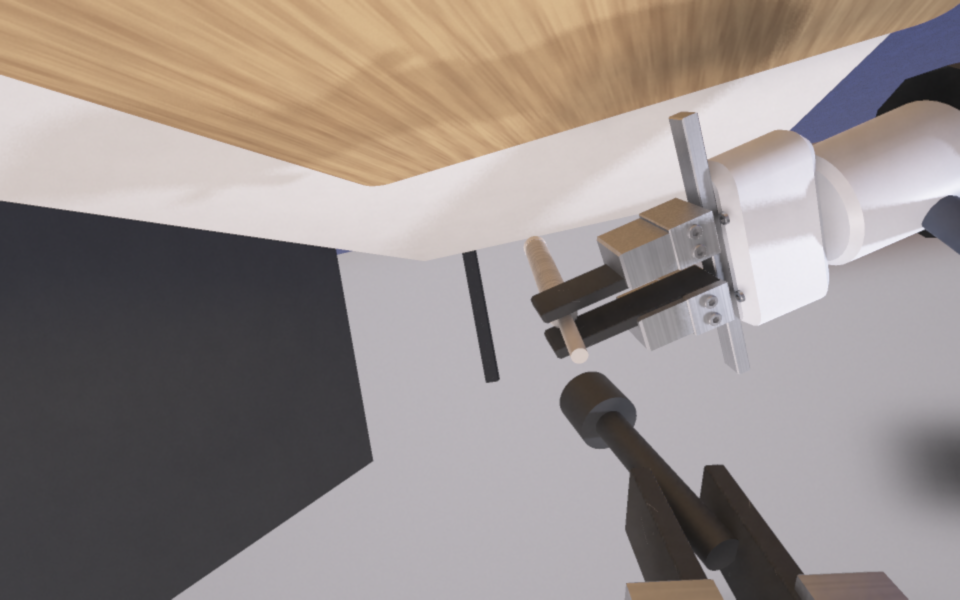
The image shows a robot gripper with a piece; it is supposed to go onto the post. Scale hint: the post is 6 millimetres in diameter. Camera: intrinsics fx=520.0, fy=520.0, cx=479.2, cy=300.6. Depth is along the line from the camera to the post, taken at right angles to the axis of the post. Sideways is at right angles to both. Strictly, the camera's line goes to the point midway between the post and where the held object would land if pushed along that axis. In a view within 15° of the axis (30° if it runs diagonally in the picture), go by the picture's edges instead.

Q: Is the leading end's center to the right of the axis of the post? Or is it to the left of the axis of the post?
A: left
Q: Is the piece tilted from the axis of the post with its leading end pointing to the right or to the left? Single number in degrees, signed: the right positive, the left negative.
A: -14
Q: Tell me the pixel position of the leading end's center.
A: (585, 395)
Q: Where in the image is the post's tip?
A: (579, 355)
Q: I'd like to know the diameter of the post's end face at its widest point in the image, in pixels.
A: 18 px
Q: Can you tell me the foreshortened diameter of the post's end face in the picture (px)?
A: 15 px
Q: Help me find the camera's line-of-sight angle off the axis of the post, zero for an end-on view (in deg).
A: 32°
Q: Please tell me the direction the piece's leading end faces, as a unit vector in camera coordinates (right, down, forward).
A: [-0.30, -0.39, 0.87]
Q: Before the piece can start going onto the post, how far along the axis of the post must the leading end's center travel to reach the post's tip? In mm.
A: 23.5 mm
